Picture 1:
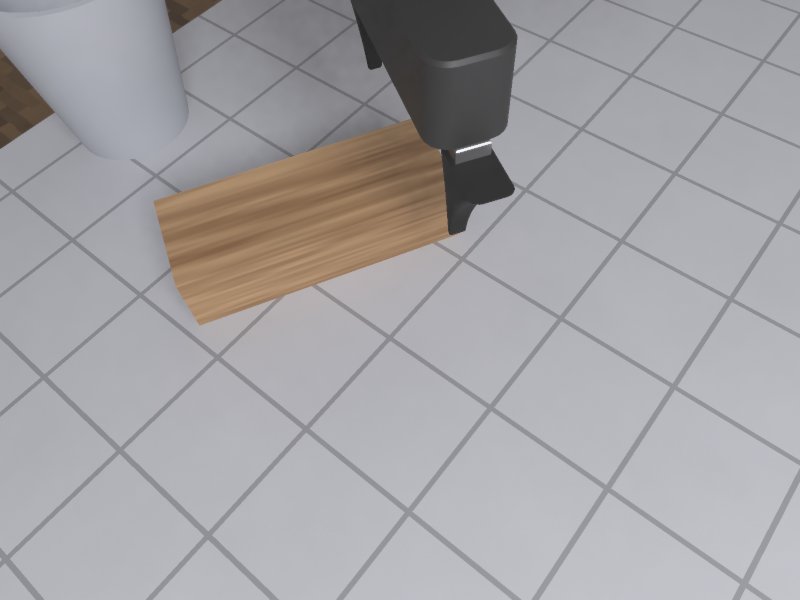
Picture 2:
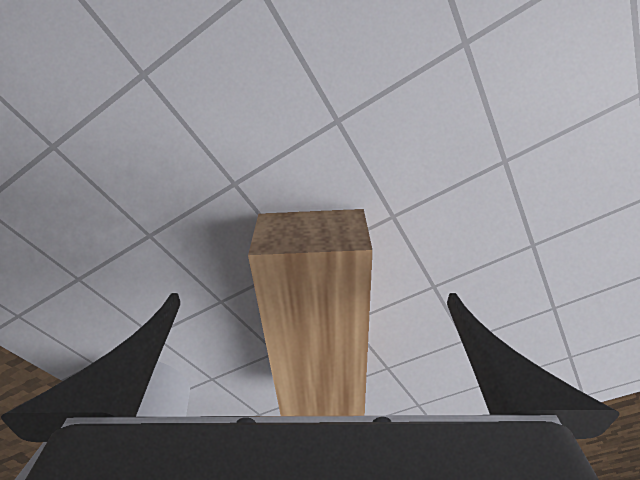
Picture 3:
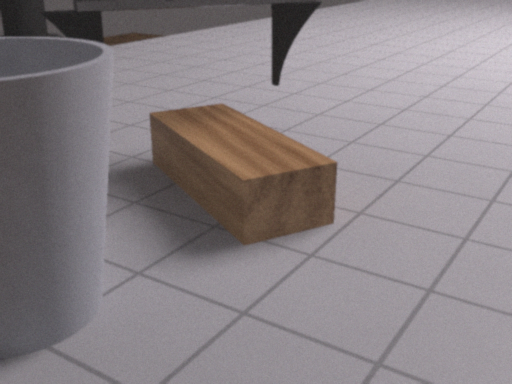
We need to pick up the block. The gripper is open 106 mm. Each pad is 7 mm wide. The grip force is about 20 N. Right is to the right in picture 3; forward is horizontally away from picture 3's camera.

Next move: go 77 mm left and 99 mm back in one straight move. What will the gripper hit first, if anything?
Nothing
